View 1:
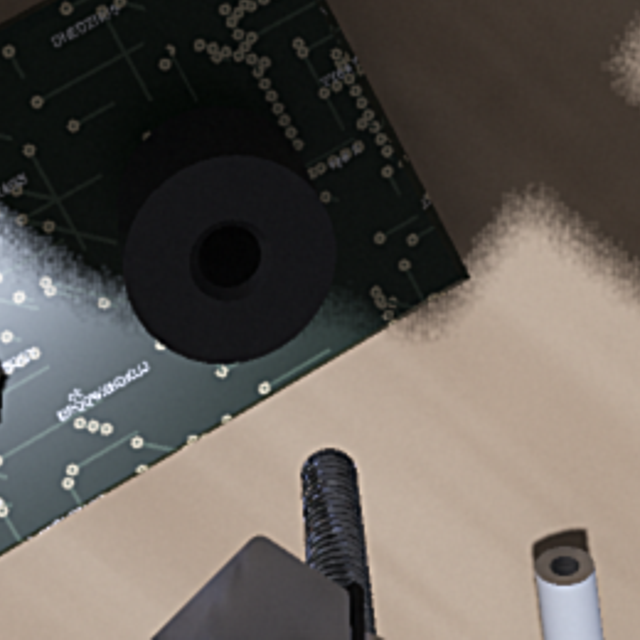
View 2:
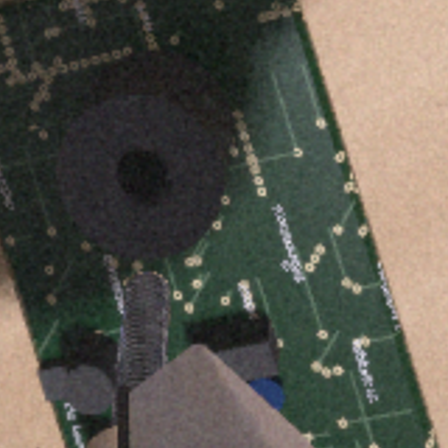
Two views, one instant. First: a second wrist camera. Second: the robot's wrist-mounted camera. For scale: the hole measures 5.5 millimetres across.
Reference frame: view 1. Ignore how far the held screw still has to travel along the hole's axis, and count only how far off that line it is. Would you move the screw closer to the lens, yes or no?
Yes
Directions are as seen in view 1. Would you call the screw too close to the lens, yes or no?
No
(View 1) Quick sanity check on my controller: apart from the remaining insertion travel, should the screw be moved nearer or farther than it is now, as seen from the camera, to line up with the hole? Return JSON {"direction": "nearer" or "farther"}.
{"direction": "nearer"}
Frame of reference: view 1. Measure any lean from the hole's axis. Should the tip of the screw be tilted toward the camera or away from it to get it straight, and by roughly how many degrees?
Away from the camera, 4°
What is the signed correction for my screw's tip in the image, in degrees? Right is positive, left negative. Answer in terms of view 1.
-8°
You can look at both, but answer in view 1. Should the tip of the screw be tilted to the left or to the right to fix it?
The tip should be tilted to the left.
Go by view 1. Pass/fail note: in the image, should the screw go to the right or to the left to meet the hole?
To the left
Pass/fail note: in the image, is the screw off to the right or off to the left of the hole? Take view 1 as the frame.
Off to the right
